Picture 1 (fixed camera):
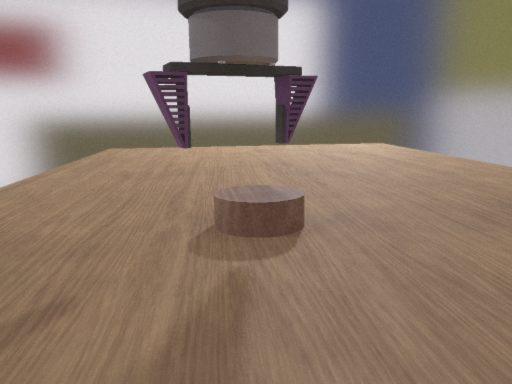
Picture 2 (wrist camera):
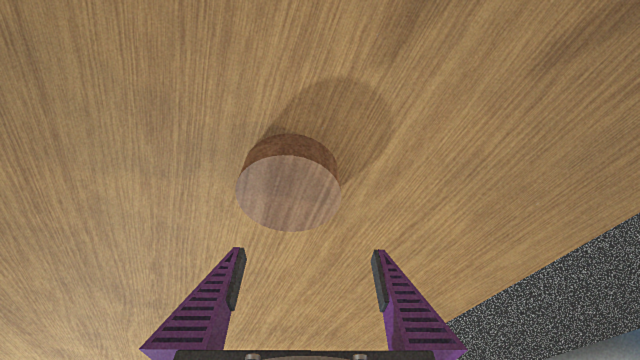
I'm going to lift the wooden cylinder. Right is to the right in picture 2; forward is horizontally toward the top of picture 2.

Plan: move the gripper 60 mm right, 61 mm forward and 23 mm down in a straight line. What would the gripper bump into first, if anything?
Nothing
